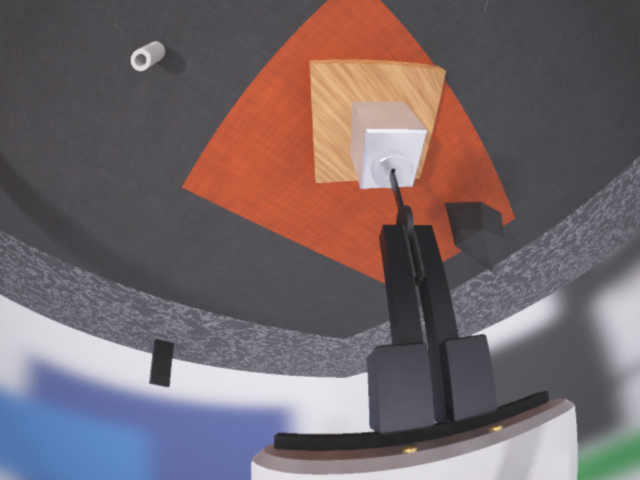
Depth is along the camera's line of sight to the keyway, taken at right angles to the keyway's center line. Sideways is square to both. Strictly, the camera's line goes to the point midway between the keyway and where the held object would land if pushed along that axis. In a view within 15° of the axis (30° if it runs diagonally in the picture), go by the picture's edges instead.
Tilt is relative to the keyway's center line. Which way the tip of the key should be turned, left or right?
It should be turned to the left.
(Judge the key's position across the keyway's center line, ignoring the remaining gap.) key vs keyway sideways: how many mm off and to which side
1.2 mm, left
